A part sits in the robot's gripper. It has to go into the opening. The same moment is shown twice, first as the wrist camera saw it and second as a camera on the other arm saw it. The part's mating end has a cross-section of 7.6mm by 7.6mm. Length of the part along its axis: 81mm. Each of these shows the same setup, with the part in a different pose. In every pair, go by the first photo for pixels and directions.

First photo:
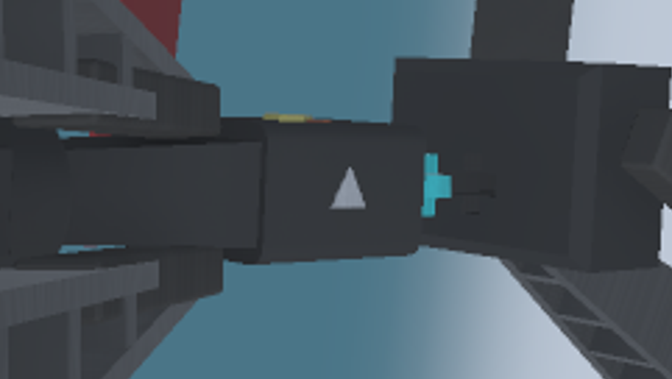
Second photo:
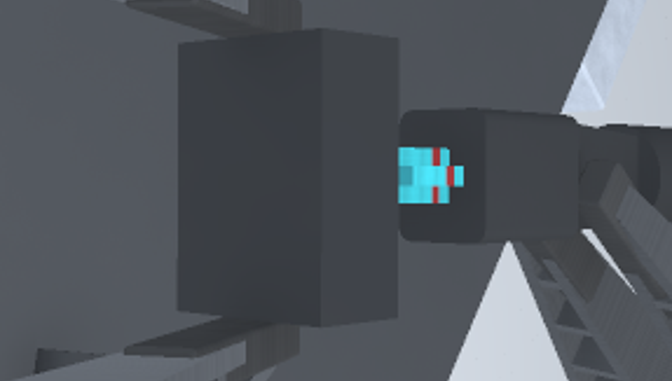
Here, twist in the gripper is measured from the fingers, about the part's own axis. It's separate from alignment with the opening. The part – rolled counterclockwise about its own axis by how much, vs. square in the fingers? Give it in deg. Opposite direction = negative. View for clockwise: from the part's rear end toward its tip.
-5.7
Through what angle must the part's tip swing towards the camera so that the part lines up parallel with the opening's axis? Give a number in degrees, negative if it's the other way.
0.1
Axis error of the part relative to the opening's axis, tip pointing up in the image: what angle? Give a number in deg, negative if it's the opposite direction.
0.1
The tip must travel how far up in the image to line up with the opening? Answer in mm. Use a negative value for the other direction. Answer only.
0
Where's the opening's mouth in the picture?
(472, 183)

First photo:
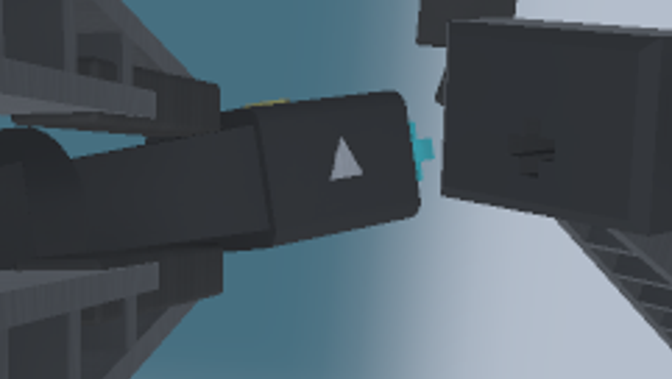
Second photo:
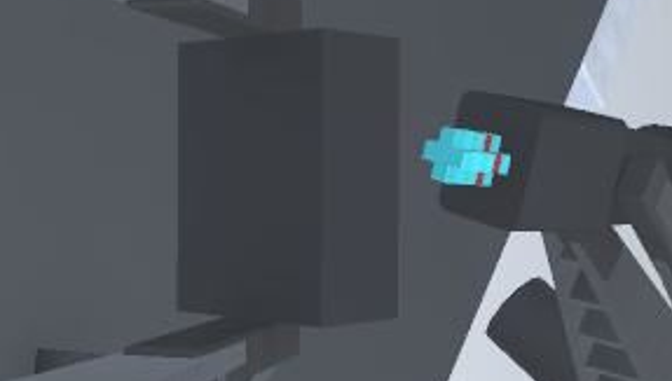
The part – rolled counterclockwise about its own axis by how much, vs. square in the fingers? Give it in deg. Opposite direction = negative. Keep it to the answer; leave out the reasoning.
4.6
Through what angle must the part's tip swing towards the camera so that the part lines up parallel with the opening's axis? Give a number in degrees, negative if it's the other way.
2.4
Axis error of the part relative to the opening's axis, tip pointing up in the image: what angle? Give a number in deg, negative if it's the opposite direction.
1.6
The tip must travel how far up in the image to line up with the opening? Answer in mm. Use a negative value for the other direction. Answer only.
-1
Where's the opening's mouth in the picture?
(530, 147)

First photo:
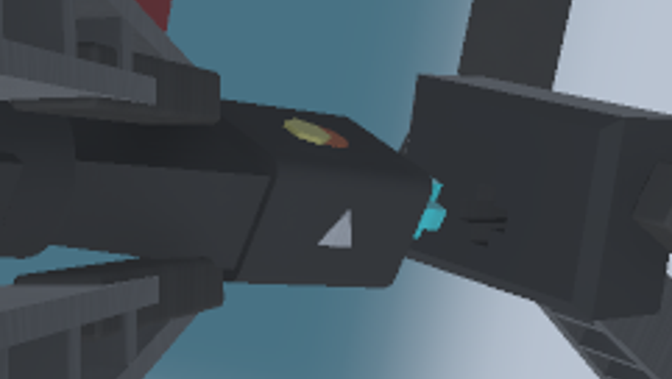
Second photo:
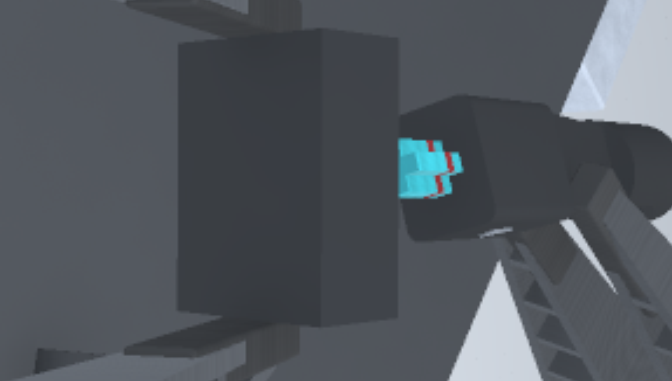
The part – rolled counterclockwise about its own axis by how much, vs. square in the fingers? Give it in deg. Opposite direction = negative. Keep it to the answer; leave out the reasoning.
-28.0
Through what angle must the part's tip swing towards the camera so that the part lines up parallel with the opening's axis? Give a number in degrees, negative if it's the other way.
1.3
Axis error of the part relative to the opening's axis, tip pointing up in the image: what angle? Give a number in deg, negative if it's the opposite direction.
-4.6
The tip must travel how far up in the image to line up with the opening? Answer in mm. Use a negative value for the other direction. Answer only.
-1
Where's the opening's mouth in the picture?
(483, 215)

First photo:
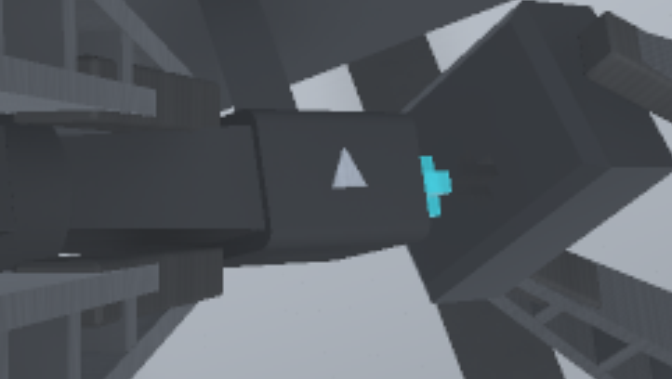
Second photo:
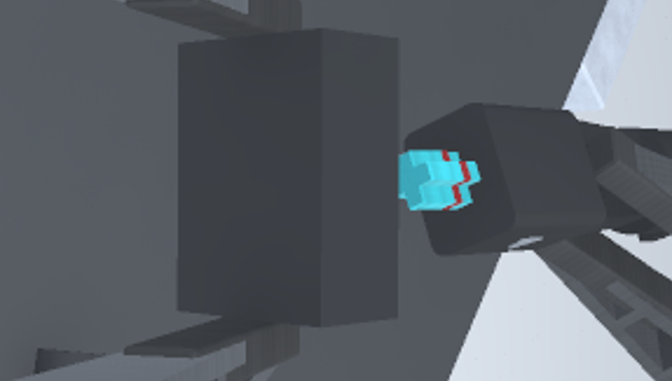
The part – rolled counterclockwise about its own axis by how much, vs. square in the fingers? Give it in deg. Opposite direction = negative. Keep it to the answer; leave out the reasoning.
10.5
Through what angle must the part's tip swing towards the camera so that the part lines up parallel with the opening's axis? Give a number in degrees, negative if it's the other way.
0.1
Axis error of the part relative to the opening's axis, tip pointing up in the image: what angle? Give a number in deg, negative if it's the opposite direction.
0.1
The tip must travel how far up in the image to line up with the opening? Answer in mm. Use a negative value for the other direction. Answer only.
1
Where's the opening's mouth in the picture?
(474, 179)

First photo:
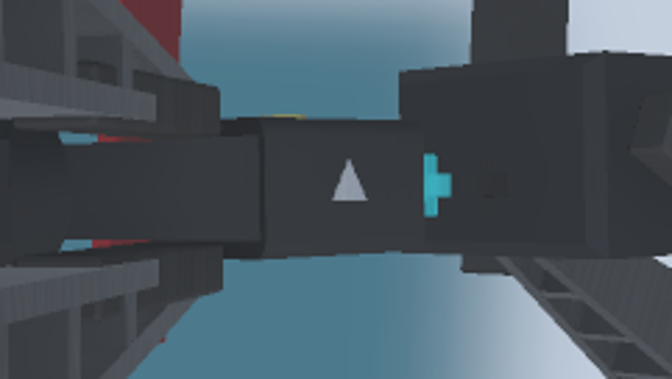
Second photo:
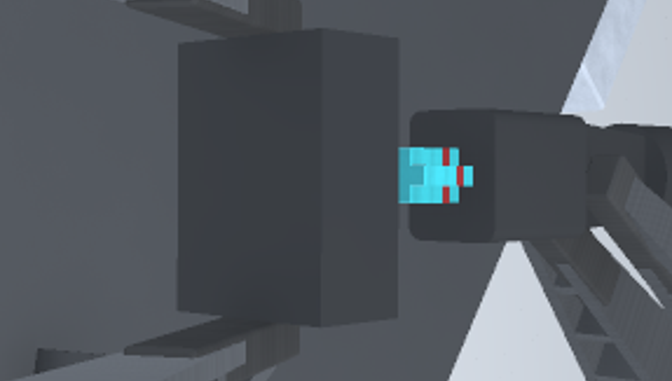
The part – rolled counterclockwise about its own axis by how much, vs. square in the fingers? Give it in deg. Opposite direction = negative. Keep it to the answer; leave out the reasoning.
0.0
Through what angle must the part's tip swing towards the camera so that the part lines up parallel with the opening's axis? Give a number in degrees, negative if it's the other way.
0.0
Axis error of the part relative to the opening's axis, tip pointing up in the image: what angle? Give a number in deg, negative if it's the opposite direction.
0.0
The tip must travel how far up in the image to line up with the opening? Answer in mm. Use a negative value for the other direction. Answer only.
0
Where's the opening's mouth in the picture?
(484, 184)
